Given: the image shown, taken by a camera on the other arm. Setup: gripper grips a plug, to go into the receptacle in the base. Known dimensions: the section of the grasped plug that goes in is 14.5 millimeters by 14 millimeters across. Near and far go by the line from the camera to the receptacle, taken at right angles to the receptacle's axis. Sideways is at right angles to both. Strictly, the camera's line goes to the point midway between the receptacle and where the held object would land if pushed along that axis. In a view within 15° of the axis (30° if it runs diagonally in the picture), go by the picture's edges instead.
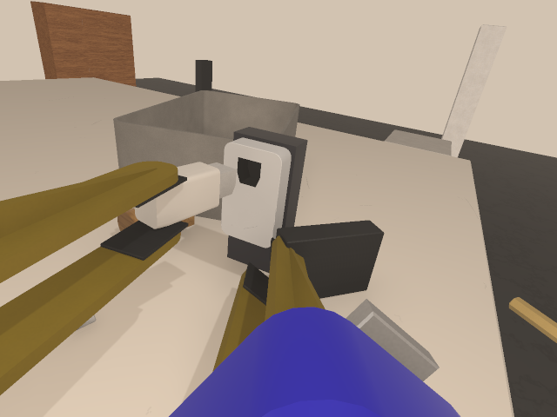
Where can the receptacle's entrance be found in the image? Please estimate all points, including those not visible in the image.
(248, 172)
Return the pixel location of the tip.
(226, 178)
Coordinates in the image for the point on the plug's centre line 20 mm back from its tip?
(197, 187)
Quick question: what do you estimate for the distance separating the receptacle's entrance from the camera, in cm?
18.7 cm
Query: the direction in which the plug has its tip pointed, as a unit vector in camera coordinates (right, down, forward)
[0.57, -0.29, 0.77]
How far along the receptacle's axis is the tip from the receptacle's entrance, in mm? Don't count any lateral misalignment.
15.0 mm
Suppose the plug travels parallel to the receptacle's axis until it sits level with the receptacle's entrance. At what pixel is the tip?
(240, 170)
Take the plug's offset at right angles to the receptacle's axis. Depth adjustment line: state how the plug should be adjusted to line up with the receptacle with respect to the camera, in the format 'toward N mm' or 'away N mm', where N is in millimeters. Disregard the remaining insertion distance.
toward 4.3 mm
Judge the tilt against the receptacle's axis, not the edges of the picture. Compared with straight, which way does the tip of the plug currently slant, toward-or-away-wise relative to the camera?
Toward the camera
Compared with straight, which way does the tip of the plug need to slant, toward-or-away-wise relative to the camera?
Away from the camera
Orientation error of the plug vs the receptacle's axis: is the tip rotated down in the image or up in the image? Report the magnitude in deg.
8° down
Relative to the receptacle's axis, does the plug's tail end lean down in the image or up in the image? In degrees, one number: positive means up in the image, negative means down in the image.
8
